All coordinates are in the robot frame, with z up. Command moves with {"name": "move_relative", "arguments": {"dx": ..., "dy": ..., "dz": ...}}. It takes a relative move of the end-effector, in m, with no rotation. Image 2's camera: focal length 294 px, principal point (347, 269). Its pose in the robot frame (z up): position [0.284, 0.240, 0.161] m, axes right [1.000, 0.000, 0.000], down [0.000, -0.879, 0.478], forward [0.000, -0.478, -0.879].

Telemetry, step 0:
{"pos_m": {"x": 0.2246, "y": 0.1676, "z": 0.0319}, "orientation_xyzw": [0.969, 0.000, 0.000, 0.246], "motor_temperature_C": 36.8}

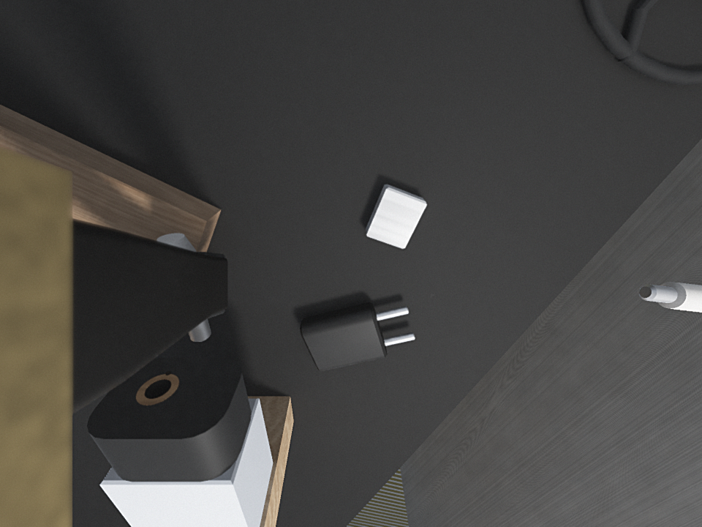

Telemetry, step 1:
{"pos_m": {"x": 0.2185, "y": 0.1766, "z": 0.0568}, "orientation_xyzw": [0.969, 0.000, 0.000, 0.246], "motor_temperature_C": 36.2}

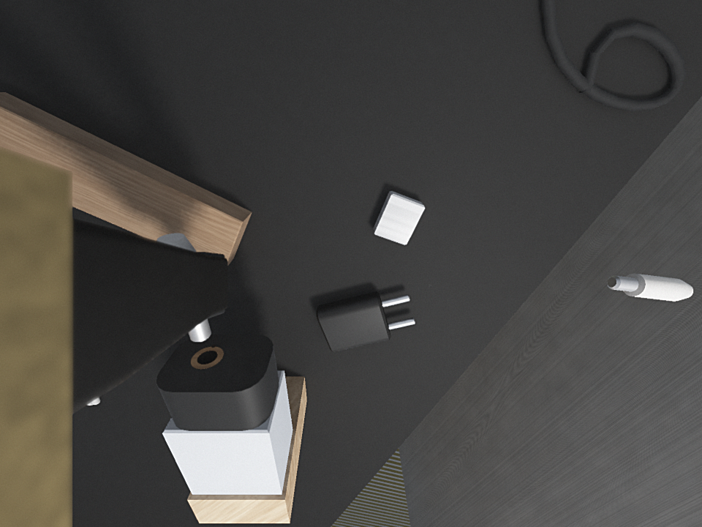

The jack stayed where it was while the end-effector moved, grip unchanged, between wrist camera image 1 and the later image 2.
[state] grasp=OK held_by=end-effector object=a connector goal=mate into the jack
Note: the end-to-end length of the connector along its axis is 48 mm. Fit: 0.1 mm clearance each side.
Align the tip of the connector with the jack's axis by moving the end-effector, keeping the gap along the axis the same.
{"name": "move_relative", "arguments": {"dx": 0.0003, "dy": 0.0000, "dz": 0.0007}}
